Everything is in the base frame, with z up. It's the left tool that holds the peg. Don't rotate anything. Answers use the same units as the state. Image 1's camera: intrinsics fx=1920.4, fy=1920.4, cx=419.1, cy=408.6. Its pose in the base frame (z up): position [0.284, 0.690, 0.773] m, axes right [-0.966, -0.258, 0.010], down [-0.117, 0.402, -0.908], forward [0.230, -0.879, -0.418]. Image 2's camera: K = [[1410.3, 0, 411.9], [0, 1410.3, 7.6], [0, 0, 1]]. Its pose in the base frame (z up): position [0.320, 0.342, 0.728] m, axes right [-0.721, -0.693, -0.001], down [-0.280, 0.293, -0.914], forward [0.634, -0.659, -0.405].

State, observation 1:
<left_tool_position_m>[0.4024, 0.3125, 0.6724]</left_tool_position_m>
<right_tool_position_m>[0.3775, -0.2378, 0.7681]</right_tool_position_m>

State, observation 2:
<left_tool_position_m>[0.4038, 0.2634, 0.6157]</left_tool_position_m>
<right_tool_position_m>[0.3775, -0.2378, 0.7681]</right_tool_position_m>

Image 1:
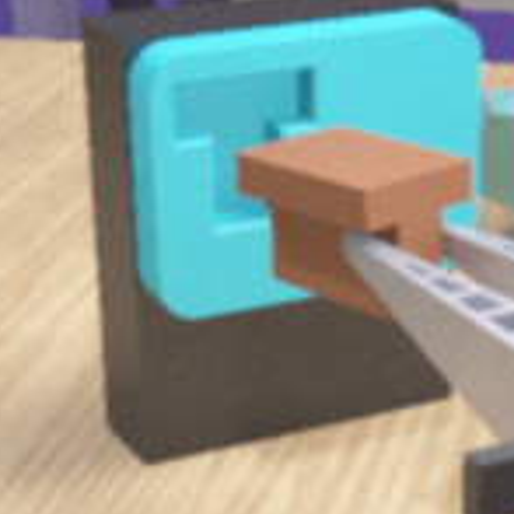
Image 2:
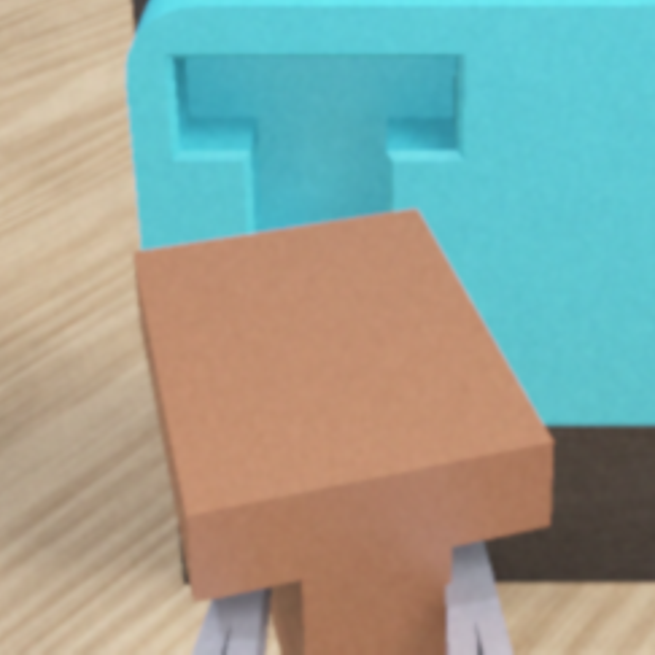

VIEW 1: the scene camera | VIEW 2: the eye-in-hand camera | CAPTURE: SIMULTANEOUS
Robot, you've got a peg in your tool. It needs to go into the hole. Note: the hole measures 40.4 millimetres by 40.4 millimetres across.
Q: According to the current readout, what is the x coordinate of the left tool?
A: 0.4038 m
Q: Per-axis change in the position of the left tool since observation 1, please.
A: [0.0014, -0.0491, -0.0567]
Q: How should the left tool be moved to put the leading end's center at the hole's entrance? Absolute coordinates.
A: [0.4243, 0.2383, 0.6209]
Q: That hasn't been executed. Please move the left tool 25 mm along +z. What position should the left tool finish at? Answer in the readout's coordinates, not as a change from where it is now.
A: [0.4038, 0.2634, 0.6407]
